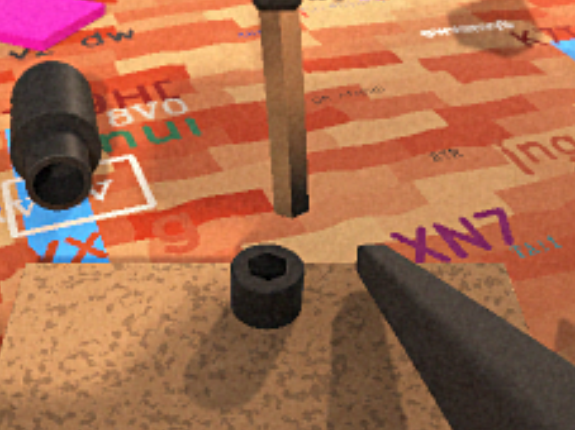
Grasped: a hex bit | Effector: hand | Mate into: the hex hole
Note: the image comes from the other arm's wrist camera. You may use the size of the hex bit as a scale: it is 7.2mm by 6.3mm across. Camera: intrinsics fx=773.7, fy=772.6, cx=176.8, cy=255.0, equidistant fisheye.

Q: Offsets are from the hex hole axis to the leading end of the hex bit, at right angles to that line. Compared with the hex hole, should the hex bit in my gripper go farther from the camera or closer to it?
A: It should go closer to the camera.

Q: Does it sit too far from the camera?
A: Yes.

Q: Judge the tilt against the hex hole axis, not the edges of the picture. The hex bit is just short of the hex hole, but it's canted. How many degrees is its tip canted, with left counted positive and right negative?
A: -5°

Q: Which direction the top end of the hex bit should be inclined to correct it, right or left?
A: It should be inclined to the right.

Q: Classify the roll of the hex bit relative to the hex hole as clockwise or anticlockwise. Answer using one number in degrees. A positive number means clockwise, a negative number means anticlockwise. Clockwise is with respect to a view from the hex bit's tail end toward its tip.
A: 0

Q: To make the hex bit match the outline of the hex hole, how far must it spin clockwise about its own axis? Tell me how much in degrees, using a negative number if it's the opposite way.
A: 0

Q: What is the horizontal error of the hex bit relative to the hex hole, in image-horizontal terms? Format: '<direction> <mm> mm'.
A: right 3.8 mm

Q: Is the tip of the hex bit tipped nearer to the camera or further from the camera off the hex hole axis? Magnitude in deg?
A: 2 degrees further

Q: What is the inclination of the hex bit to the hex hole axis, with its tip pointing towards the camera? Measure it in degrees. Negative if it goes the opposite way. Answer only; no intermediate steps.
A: -2
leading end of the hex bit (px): (291, 208)
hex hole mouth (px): (267, 266)
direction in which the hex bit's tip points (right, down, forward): [0.13, 0.74, 0.65]
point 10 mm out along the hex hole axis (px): (269, 223)
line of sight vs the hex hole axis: 49 degrees
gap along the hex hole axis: 9.7 mm
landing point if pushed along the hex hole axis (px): (288, 248)
